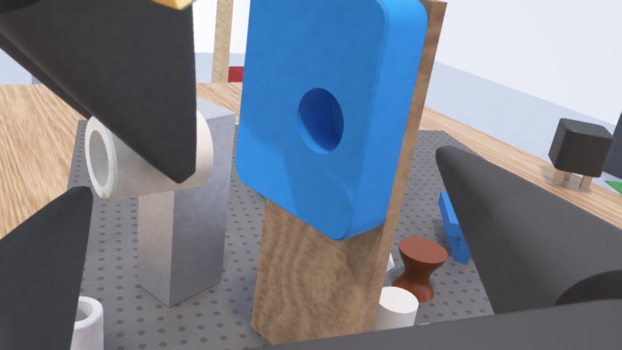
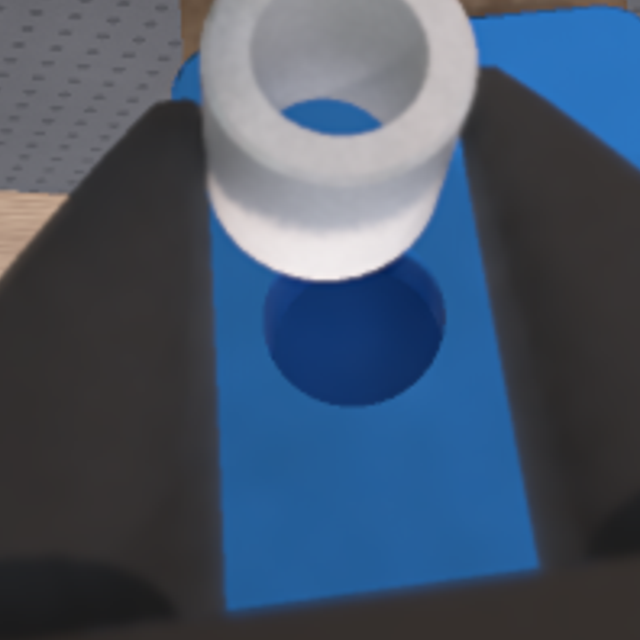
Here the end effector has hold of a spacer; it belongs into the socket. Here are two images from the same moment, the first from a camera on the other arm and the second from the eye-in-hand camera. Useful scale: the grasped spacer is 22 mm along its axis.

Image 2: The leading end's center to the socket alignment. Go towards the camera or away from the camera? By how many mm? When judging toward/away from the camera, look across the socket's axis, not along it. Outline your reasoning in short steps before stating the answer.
Image 2: leading end at (324, 167), socket at (354, 316)
Image 1: leading end at (193, 147), socket at (319, 121)
Let g be the gap along the axis, d the offset away from image 2's camera, and s the offset to the right in image 2
s ≈ -1.0 mm
In image 2 it looks 12.2 mm out along the axis: 0.26 g + 0.97 d + 0.01 s = 12.2
In image 1 it looks 30.6 mm out along the axis: 0.72 g + 0.27 d + 0.64 s = 30.6
Solving: g = 43.0 mm, d = 1.1 mm
So: 1.1 mm towards
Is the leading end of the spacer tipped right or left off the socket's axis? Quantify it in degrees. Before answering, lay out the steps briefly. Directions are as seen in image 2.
Leading end at (324, 167)
20 mm back along its center line: (338, 67)
If it were straight, that would be at (311, 67)
The difference has a component of 27.1 px right
At about 14.55 px/mm, that's 27.1 / 14.55 = 1.9 mm
Its rear end leans asin(1.9 / 20) = 5° that way, so its leading end points left
So: 5° left
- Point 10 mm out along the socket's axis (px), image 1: (294, 125)
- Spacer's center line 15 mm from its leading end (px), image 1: (132, 154)
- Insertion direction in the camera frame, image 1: [0.71, -0.18, 0.68]
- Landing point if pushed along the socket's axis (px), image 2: (343, 308)
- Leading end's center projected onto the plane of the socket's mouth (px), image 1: (321, 125)
